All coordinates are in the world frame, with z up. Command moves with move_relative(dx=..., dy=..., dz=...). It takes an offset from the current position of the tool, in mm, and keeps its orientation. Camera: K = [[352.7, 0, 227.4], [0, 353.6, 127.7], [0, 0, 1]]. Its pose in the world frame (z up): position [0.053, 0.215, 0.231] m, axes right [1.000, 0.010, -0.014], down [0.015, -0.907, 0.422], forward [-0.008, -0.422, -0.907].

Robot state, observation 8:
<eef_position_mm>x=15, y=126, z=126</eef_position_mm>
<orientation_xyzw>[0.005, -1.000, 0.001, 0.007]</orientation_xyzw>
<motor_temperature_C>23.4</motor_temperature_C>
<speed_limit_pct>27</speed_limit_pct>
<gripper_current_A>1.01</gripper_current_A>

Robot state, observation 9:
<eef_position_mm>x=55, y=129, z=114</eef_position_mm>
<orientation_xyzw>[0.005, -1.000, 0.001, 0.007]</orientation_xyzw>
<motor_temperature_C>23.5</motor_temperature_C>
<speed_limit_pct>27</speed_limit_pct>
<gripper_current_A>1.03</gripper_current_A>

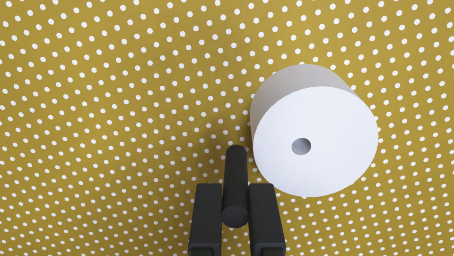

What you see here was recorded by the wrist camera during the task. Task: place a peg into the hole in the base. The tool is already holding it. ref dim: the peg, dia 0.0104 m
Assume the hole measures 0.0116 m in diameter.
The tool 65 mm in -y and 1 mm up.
move_relative(dx=0, dy=-65, dz=1)

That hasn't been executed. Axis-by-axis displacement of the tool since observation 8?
x=40, y=3, z=-12

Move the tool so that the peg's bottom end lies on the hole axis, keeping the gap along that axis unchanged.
move_relative(dx=39, dy=-13, dz=0)
